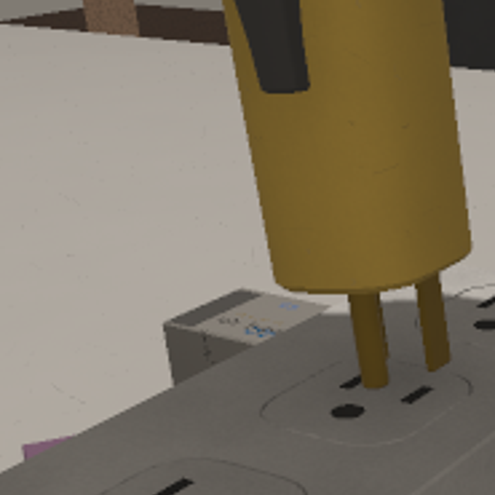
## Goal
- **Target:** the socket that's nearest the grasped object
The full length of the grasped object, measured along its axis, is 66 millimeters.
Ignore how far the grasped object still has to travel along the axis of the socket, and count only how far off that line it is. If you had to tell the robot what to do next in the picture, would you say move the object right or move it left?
I'd say move it left.

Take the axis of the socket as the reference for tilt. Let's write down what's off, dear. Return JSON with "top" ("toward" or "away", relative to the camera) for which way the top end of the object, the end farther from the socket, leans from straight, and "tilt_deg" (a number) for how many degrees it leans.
{"top": "away", "tilt_deg": 6.4}

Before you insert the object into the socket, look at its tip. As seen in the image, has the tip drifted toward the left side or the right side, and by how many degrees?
The right side, 3.8 degrees

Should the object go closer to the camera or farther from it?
Closer

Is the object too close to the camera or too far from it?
Too far
